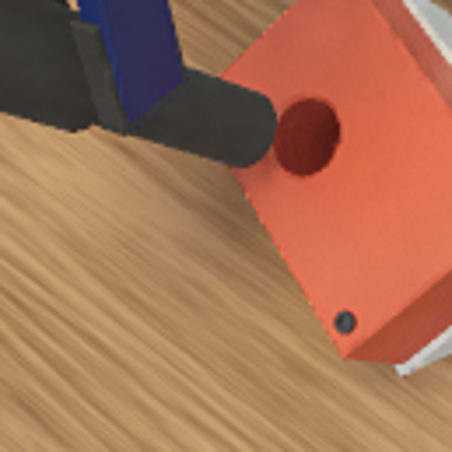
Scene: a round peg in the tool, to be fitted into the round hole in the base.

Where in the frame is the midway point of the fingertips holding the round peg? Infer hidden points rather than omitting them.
[92, 89]
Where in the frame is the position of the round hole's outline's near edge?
[334, 147]
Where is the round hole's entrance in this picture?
[303, 136]
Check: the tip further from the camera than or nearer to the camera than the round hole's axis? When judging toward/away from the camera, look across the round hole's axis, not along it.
Further
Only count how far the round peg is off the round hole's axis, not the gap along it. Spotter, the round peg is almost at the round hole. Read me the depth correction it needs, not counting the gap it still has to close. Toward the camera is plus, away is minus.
+9.4 mm
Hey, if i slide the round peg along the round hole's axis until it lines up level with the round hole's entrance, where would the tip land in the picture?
[267, 136]
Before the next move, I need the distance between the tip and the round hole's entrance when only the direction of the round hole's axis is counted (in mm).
6.4 mm
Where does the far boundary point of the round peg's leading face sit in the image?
[232, 124]
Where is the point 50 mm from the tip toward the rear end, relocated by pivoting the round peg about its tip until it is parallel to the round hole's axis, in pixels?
[113, 83]
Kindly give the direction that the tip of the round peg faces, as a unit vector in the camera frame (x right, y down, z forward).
[0.67, 0.23, 0.71]
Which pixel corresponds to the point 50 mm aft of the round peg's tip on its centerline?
[90, 77]
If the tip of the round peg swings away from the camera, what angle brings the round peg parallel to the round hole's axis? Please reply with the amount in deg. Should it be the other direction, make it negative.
8
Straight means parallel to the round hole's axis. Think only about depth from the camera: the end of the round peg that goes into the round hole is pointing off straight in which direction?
Toward the camera
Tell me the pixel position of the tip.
[252, 131]
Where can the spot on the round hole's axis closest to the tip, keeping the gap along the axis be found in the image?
[288, 130]
